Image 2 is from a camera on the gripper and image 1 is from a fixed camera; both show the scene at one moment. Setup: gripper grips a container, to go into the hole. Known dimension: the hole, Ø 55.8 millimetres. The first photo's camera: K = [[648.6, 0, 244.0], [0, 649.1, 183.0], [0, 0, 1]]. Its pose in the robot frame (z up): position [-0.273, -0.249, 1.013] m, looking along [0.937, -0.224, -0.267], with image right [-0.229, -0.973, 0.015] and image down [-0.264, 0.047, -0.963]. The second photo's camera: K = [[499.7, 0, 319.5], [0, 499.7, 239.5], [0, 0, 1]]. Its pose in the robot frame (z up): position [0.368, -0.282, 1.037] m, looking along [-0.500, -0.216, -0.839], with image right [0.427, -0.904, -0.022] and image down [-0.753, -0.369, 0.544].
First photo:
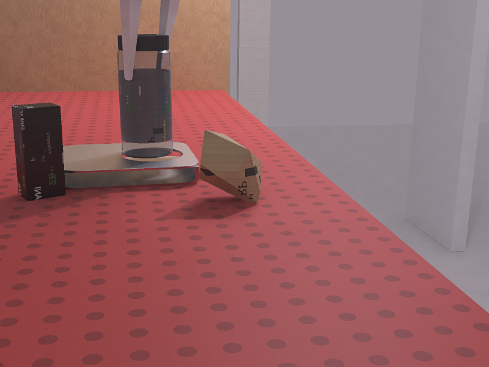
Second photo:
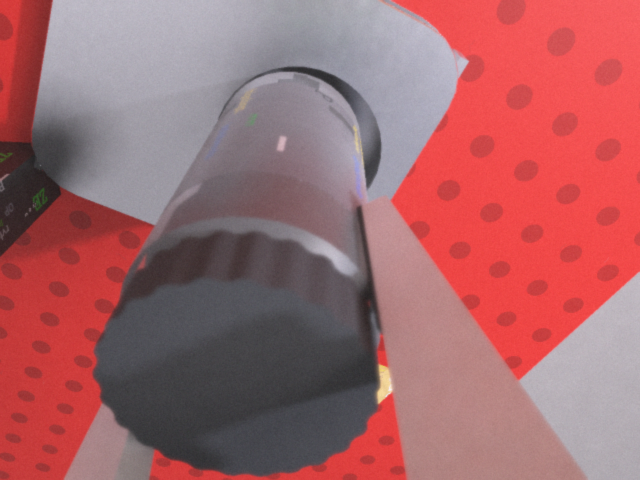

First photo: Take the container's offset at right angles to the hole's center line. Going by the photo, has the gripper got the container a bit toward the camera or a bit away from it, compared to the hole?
A bit away from the camera, 2 mm.

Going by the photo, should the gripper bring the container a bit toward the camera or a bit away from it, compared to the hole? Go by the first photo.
A bit toward the camera, 2 mm.

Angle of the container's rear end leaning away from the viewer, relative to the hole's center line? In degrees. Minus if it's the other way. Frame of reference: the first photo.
0

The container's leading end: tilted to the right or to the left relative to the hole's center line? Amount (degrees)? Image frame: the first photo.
1° right

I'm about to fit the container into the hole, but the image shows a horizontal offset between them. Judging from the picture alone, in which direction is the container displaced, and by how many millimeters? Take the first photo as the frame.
Left, 4 mm.

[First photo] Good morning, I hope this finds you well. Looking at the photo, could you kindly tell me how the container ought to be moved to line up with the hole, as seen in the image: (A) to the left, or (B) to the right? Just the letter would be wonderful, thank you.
B
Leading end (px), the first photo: (147, 153)
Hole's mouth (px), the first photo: (152, 154)
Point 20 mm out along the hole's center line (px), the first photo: (151, 132)
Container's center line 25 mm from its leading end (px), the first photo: (146, 125)
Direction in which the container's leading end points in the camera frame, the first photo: [0.00, 0.96, 0.26]
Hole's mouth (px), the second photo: (297, 152)
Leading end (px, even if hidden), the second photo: (290, 141)
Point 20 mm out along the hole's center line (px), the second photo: (294, 178)
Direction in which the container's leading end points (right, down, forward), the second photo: [0.03, -0.53, 0.84]
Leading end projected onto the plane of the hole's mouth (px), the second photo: (290, 141)
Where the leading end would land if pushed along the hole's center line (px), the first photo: (147, 153)

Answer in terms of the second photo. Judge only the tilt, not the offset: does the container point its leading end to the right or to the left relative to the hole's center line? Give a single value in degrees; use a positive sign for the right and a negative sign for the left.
0

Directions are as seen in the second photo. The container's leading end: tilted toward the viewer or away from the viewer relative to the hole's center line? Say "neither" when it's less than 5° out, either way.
neither
